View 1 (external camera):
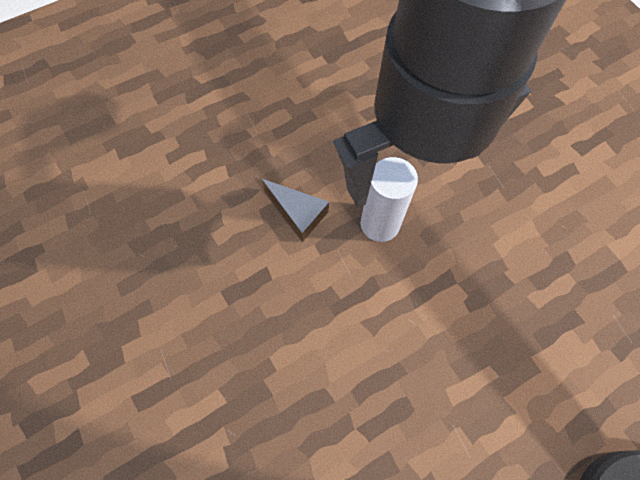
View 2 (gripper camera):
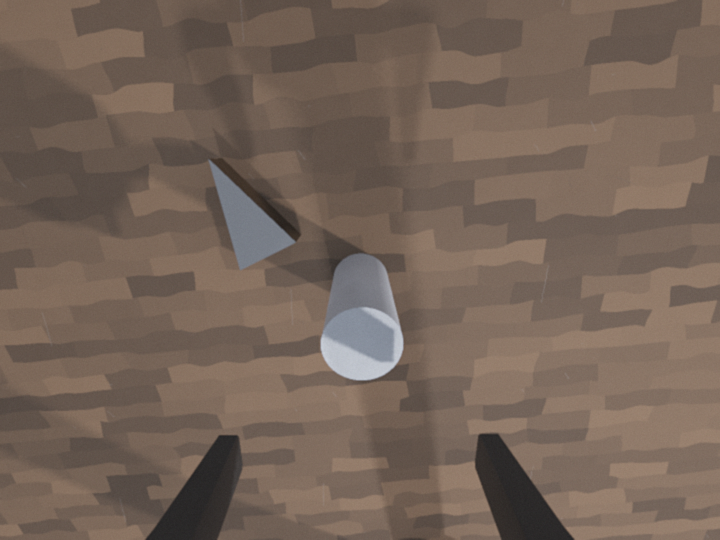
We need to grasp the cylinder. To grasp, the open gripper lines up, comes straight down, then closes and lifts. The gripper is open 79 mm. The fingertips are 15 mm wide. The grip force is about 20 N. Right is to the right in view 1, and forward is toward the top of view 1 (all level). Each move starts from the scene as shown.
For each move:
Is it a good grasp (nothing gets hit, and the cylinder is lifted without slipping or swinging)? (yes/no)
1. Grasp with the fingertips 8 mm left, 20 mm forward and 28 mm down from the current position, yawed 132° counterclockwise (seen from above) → no
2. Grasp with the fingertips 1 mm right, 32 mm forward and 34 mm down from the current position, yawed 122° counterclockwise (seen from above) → no
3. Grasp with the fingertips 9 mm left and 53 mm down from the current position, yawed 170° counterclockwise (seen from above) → no
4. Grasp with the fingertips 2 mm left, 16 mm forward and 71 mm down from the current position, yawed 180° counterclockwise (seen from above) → yes
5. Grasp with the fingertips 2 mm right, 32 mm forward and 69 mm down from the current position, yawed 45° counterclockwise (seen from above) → yes
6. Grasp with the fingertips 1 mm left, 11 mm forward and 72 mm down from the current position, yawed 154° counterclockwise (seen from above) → yes
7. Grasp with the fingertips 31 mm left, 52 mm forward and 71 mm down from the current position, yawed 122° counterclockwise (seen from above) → no
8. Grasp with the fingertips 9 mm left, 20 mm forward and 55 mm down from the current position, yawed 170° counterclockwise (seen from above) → yes
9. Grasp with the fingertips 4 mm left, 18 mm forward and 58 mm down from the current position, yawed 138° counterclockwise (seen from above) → yes
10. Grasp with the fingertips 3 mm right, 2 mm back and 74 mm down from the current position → no
